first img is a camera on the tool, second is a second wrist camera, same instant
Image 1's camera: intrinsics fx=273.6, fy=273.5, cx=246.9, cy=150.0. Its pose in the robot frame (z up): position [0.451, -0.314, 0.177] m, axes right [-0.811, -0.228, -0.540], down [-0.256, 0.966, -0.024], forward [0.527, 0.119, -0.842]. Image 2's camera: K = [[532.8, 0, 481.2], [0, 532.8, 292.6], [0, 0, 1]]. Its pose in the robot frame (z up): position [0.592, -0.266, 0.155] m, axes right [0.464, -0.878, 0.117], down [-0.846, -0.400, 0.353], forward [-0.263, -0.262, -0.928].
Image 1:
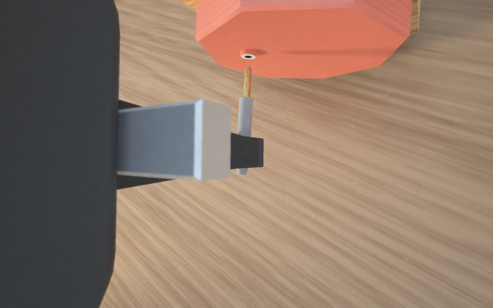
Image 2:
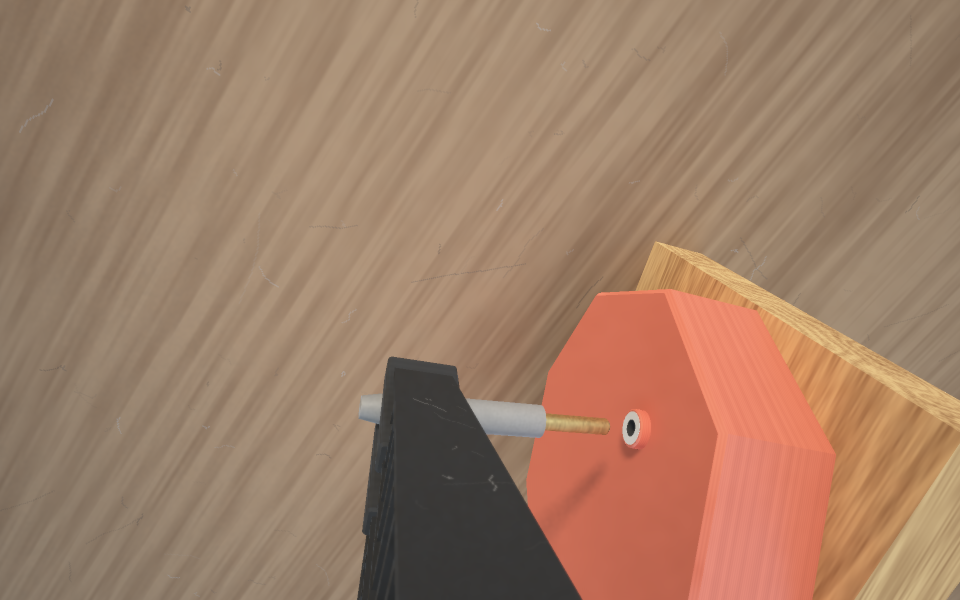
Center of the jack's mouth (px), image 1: [248, 56]
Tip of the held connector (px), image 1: [248, 67]
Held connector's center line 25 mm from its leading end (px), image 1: [245, 111]
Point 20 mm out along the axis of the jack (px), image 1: [246, 92]
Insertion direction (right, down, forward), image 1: [0.06, -1.00, -0.01]
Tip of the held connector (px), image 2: [607, 426]
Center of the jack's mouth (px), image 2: [631, 427]
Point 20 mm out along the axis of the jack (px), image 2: [556, 414]
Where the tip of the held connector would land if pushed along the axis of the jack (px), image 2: [630, 431]
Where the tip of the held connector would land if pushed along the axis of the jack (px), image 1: [248, 56]
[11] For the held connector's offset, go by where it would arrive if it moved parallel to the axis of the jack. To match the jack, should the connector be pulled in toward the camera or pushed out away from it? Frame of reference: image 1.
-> Pushed out
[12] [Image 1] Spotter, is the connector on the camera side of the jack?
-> Yes
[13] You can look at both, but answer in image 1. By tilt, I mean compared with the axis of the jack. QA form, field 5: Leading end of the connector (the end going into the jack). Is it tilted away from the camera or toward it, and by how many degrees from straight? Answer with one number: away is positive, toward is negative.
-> 5.9°
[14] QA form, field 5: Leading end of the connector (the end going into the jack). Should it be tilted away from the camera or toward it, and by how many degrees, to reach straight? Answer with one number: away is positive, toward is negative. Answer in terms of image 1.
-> -5.9°
